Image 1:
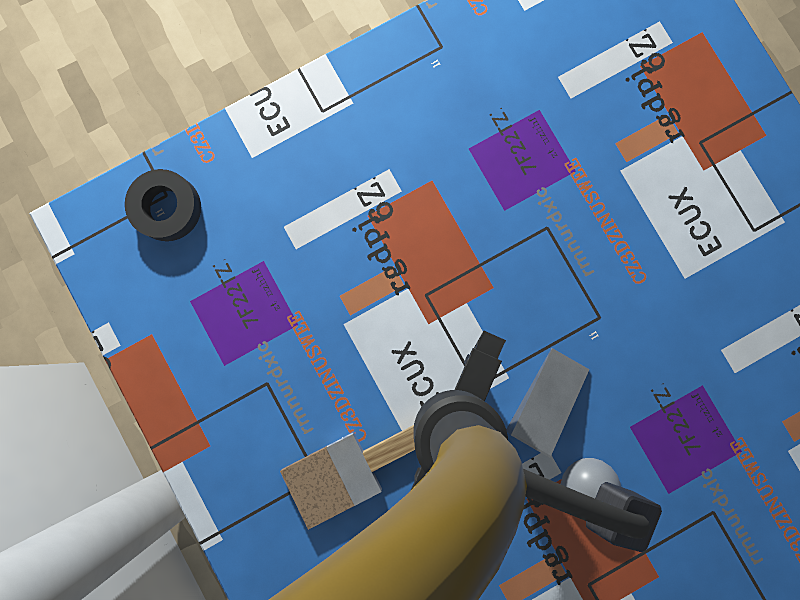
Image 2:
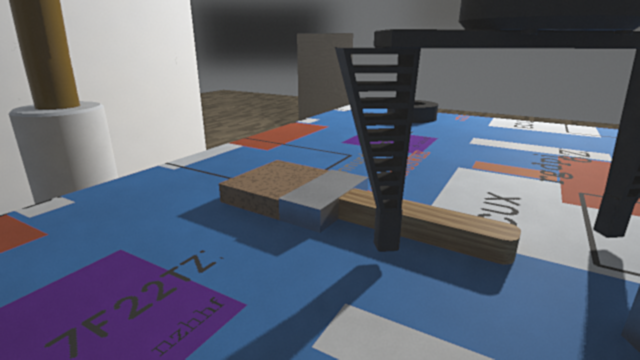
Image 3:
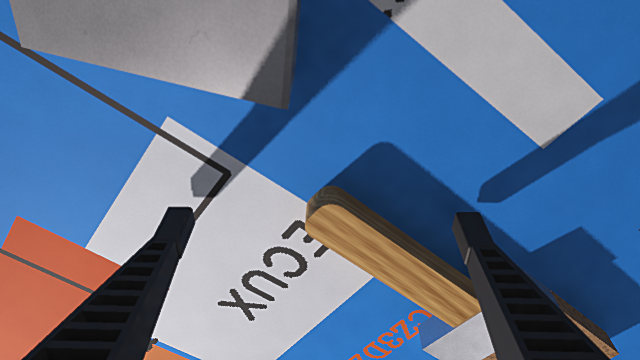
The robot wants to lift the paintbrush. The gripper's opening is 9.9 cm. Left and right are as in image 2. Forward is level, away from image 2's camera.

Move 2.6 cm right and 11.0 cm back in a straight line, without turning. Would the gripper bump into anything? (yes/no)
yes
